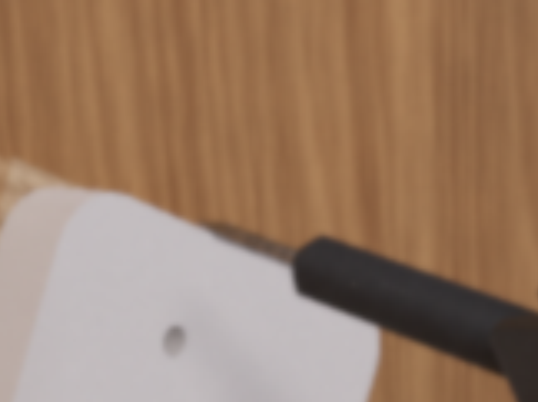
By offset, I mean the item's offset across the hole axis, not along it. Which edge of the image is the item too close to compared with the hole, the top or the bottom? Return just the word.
top
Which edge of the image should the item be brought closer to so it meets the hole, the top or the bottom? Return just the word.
bottom
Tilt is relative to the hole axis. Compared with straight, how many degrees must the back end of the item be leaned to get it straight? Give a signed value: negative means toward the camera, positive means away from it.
-10°
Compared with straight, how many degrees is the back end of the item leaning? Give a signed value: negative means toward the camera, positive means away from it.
+10°
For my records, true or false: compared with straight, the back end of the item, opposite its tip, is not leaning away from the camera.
False
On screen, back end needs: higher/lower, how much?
Higher, 11°
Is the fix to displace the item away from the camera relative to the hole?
Yes
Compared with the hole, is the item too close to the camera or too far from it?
Too close
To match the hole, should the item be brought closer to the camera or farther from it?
Farther
